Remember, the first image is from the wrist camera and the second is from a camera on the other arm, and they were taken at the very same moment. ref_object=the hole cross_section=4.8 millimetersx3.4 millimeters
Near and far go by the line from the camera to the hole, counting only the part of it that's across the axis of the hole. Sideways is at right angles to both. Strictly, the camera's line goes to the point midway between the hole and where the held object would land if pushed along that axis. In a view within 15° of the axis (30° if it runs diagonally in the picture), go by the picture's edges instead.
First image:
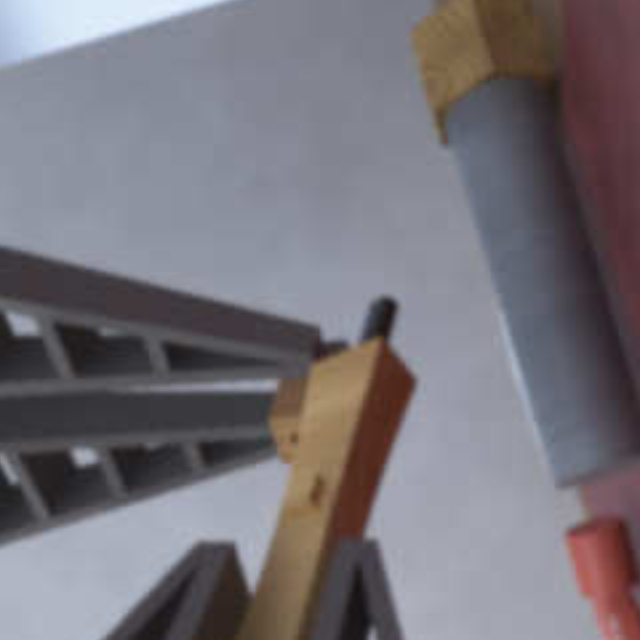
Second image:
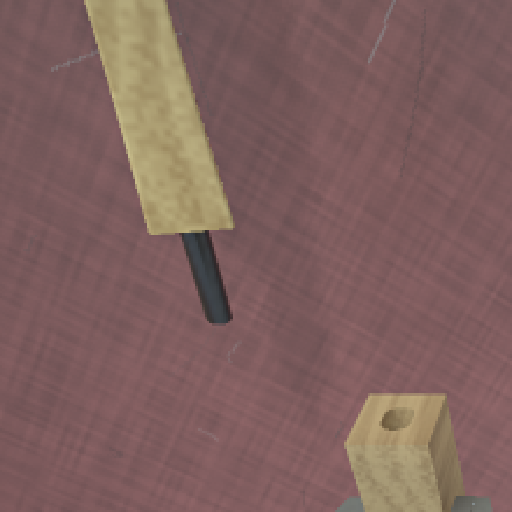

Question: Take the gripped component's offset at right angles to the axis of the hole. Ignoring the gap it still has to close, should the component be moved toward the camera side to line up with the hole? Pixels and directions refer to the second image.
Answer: Yes

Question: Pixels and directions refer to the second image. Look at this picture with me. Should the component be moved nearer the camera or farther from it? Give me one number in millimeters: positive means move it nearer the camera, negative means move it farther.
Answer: +26 mm

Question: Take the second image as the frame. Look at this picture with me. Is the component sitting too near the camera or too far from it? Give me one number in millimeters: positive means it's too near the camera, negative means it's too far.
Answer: -26 mm

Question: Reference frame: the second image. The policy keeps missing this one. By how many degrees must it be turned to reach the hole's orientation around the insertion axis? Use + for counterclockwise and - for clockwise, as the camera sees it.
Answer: -26.4°

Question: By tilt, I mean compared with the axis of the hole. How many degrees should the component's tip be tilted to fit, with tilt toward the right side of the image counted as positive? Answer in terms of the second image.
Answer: 4.6°

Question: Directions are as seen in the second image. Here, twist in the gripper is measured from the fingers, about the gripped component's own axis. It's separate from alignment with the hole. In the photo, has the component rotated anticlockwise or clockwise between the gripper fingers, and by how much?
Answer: It has rotated 26.6° anticlockwise between the fingers.

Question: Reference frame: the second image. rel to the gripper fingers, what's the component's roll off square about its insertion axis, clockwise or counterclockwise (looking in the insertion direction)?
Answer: counterclockwise

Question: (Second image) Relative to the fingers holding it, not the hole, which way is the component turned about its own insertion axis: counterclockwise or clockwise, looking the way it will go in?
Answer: Counterclockwise

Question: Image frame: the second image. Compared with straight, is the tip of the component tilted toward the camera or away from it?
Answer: The tip is tilted 10.6° away from the camera.

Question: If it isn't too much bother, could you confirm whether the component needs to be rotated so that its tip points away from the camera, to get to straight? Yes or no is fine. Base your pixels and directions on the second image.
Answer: No

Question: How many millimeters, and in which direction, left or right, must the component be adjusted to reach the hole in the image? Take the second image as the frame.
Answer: 15 mm, right
